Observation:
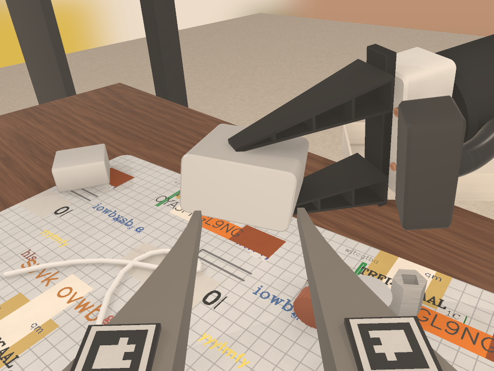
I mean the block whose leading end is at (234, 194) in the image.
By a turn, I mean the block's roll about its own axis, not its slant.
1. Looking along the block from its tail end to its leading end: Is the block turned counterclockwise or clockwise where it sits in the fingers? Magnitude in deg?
Counterclockwise, 11 degrees

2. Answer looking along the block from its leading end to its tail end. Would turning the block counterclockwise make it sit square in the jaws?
Yes
